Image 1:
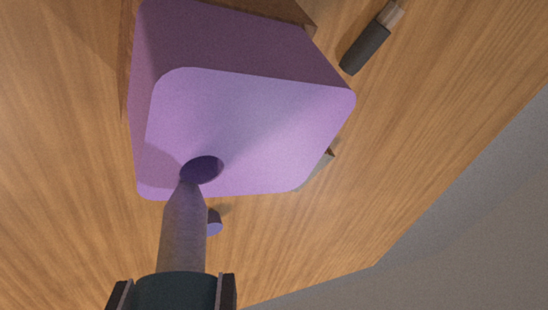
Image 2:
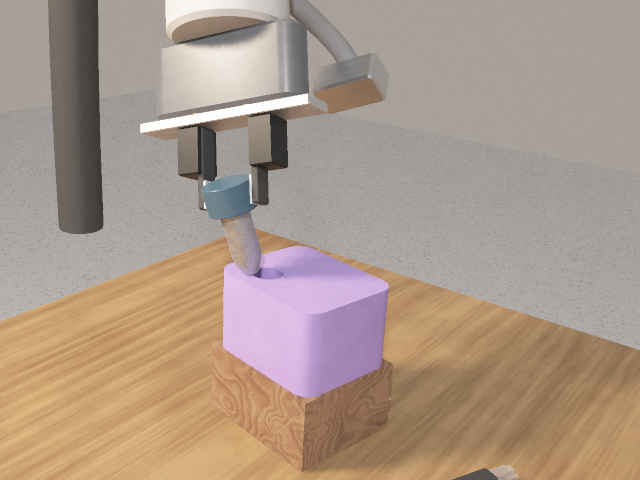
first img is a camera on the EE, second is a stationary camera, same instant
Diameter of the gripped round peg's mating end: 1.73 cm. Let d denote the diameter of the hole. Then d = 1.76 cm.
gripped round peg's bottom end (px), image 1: [188, 187]
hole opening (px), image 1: [202, 170]
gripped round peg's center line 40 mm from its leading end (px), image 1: [179, 287]
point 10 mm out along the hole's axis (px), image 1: [207, 189]
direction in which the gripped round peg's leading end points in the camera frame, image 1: [-0.07, -0.82, 0.56]
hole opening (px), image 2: [268, 273]
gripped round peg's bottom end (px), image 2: [251, 271]
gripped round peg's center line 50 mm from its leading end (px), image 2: [228, 190]
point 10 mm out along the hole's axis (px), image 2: [268, 257]
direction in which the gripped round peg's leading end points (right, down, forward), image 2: [0.24, 0.92, 0.31]
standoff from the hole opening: 1.5 mm
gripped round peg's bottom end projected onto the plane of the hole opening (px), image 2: [251, 274]
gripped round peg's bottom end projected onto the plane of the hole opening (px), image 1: [187, 184]
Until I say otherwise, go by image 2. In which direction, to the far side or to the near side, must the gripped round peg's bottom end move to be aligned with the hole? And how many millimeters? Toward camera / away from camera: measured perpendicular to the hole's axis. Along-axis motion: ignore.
far side, 2.1 mm
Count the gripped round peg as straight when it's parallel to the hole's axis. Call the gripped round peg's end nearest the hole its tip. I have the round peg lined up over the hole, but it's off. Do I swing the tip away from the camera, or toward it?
Away from the camera.
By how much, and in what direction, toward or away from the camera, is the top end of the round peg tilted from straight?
3° away from the camera
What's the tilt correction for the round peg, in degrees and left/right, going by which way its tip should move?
17° left
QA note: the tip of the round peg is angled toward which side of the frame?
Right
